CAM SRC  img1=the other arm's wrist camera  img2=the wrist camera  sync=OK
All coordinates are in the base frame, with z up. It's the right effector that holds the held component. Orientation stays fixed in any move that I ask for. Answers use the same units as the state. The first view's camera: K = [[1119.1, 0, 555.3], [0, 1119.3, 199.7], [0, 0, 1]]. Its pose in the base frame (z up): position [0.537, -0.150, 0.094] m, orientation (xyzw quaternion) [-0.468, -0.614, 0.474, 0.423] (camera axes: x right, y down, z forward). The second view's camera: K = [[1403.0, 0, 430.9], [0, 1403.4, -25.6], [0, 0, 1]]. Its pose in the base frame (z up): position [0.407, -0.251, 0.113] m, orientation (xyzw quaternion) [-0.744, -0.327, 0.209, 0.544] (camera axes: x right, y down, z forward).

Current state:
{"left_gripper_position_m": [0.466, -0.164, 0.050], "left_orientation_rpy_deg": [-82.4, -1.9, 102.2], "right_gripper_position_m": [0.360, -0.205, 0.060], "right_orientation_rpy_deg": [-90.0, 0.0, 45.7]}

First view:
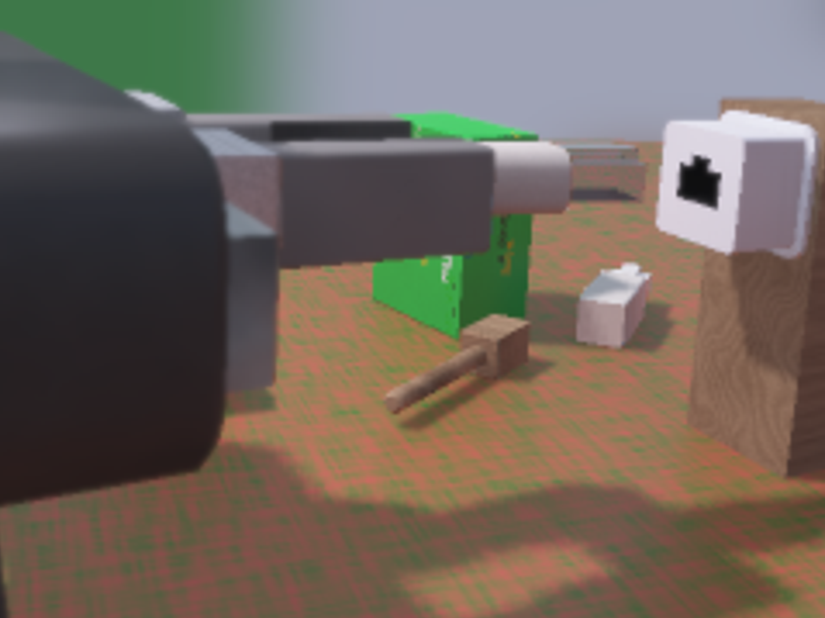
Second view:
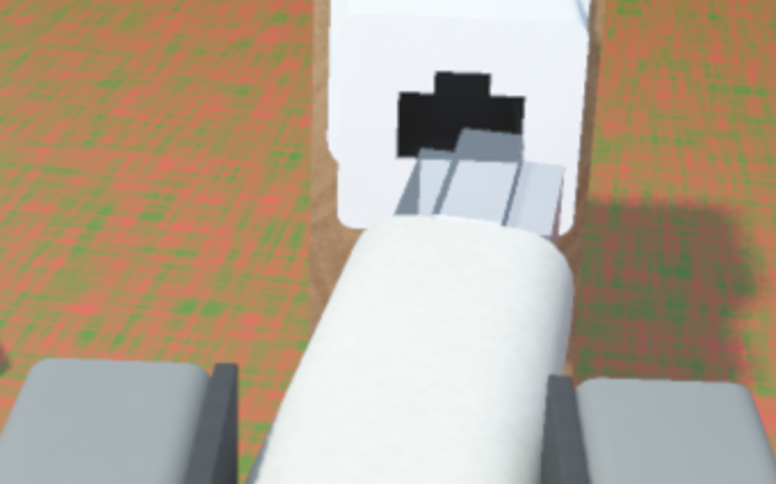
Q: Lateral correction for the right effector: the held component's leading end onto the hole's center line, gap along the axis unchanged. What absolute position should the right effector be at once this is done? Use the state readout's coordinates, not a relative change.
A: [0.359, -0.206, 0.057]
